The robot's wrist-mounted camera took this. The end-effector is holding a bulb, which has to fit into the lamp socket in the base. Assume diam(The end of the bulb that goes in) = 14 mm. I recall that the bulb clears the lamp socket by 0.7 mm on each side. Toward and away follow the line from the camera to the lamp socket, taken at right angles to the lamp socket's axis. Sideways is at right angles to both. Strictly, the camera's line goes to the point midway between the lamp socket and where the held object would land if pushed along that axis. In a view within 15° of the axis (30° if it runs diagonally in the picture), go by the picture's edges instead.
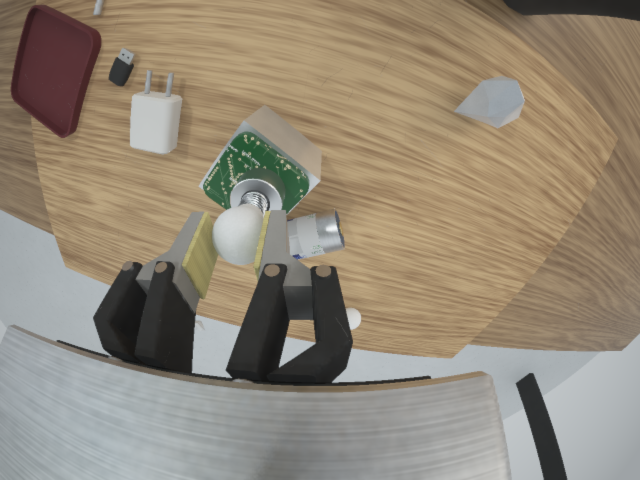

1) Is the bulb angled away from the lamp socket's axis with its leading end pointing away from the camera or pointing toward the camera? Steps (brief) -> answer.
If it were straight, the bulb would be seen about 32° from end-on
It's seen about 30° from end-on
Its tail end leans 32 - 30 = 2° toward the camera, so its leading end points away from the camera
Answer: Away

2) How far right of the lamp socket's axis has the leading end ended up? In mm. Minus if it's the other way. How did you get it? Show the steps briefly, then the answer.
Leading end at (254, 203), lamp socket at (255, 203)
Gap along the axis ≈ 0.4 mm
Pushed straight in, it lands at (254, 203)
Its miss has a component of 0.6 px left
Scale that way ≈ 1.96 px/mm
Offset = 0.6 / 1.96 = 0.3 mm
Answer: -0.3
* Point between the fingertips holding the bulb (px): (241, 230)
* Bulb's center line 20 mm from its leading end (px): (245, 223)
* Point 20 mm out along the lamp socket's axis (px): (245, 225)
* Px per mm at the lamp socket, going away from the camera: 1.7
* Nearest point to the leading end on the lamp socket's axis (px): (255, 204)
